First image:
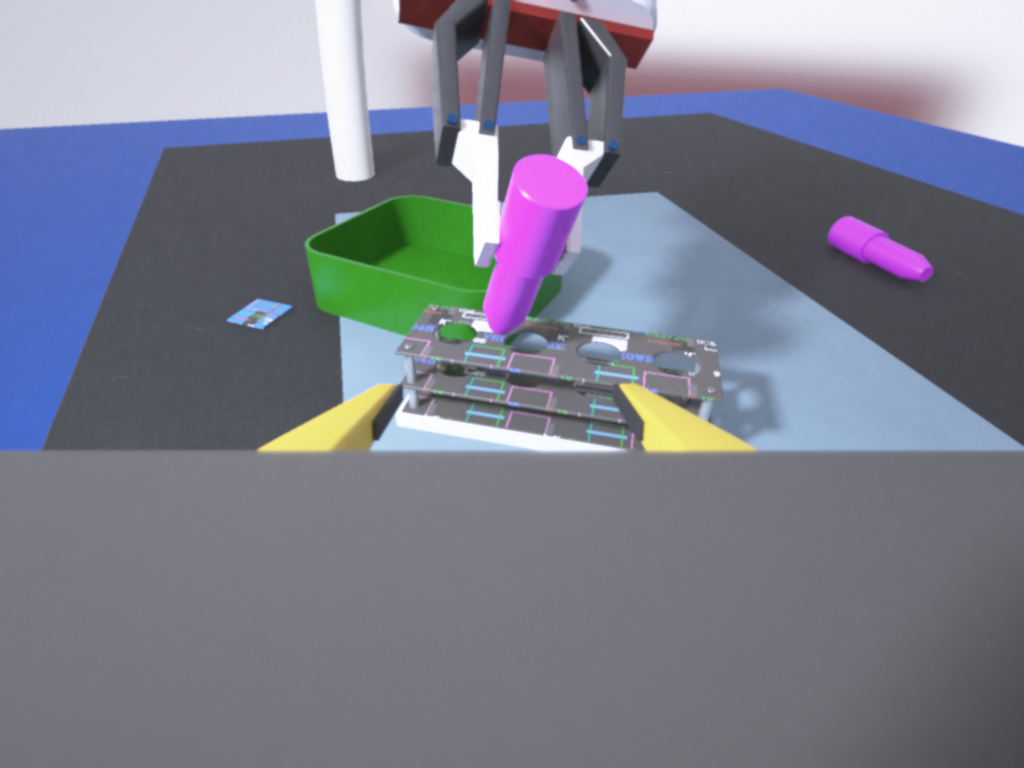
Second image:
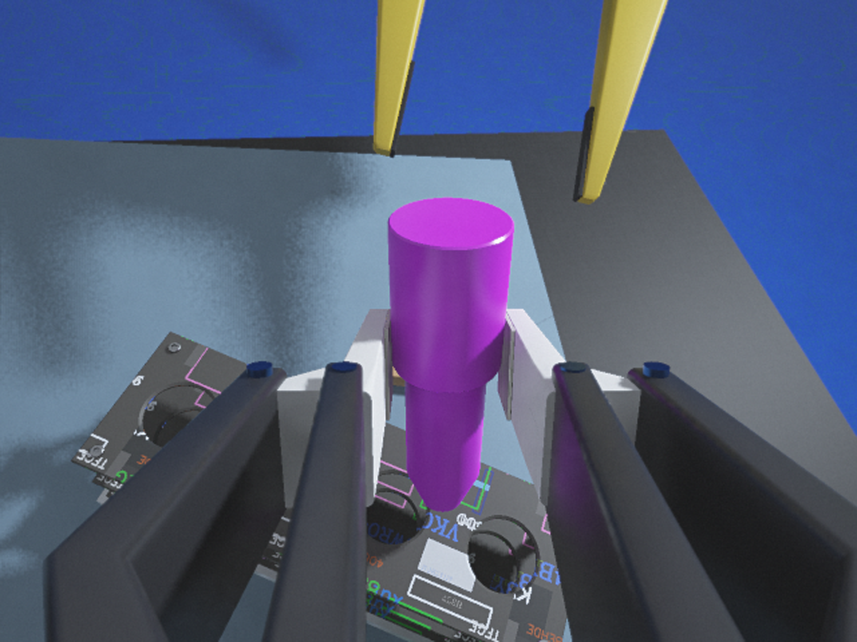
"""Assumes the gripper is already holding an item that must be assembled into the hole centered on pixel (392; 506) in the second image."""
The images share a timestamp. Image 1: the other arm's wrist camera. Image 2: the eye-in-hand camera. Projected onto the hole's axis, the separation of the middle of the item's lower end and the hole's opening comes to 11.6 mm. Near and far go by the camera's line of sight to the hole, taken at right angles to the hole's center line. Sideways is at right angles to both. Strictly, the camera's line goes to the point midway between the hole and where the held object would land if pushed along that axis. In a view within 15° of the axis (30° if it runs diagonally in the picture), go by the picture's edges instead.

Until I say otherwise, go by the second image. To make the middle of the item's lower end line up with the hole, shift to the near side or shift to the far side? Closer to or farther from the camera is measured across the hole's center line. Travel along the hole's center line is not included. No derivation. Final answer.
near side
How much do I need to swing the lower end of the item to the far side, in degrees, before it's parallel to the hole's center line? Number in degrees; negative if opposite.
18
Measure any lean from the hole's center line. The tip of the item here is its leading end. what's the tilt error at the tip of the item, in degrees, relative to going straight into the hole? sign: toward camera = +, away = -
+18°
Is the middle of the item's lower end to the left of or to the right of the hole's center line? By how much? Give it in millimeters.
right, 12 mm
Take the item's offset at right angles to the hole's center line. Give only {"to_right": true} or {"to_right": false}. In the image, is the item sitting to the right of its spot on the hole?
{"to_right": true}
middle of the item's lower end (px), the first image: (500, 325)
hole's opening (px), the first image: (526, 341)
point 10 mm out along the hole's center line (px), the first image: (527, 325)
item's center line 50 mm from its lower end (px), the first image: (523, 258)
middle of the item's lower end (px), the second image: (442, 495)
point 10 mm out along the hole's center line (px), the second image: (396, 498)
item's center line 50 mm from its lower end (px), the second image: (446, 369)
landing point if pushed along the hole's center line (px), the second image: (435, 505)
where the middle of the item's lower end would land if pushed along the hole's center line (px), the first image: (500, 344)
